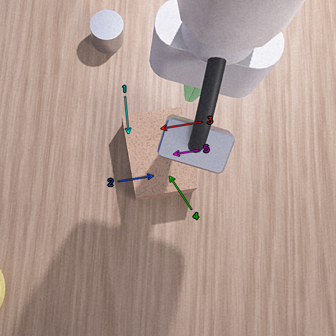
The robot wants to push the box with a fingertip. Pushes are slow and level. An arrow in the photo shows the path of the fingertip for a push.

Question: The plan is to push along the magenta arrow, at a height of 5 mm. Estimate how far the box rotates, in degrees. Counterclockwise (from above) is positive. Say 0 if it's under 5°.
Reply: 0
